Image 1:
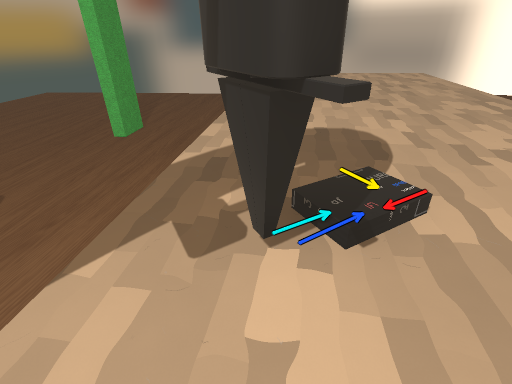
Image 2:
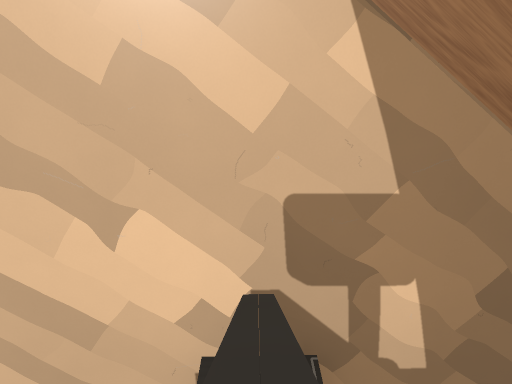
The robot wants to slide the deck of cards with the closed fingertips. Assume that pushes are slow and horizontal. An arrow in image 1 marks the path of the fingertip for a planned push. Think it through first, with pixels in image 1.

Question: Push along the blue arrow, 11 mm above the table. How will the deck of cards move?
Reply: Center of mass: (358, 200)
Path: (299, 242) to (362, 214)
Looking along the push, its line passes 16 mm right of the center of mass.
Pushing on the right turns it counterclockwise.
Answer: It slides, and turns counterclockwise by about 10° (seen from above).
